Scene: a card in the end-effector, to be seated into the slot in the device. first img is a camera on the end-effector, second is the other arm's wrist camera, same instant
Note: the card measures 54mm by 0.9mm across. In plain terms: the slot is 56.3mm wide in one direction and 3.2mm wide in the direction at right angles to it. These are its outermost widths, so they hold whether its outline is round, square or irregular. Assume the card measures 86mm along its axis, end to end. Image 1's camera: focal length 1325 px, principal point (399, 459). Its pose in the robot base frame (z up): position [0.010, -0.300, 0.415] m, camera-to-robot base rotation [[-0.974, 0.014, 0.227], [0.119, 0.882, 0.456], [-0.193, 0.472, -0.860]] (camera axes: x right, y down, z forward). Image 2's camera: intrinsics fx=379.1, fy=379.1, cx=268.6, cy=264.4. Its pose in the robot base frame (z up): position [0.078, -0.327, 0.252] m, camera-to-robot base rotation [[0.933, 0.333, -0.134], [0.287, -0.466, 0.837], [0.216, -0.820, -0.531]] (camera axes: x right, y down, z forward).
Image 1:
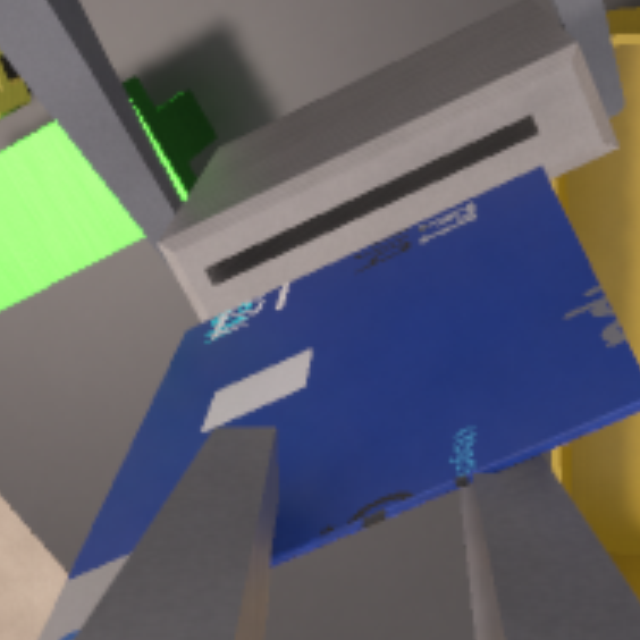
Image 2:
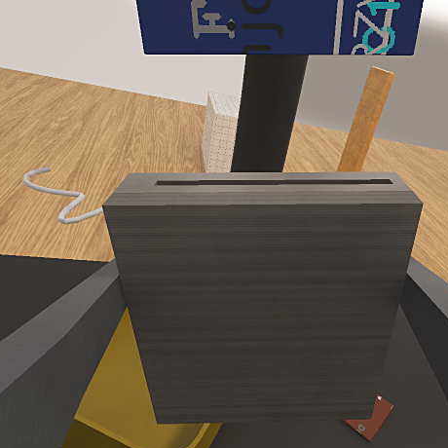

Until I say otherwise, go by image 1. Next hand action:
It's lined up and straight, so slide it straight in.
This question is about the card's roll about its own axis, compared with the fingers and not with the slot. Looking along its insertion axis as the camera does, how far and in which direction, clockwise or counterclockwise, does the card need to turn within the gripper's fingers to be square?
It needs to turn 25.7° clockwise in the fingers.
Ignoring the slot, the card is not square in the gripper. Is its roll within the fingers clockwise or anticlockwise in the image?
Anticlockwise
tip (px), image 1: (360, 252)
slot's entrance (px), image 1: (368, 202)
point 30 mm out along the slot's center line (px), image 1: (364, 253)
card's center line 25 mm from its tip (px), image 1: (354, 306)
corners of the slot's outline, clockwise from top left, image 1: (203, 268), (531, 113), (540, 133), (213, 286)
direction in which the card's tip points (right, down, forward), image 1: [0.00, -0.40, 0.92]
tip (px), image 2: (280, 54)
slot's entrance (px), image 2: (274, 182)
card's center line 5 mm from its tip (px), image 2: (280, 25)
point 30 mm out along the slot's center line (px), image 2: (276, 35)
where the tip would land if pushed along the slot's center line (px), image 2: (277, 181)
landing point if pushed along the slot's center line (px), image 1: (365, 207)
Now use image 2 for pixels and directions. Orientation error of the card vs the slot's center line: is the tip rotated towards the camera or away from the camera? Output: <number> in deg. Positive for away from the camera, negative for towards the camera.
0.4
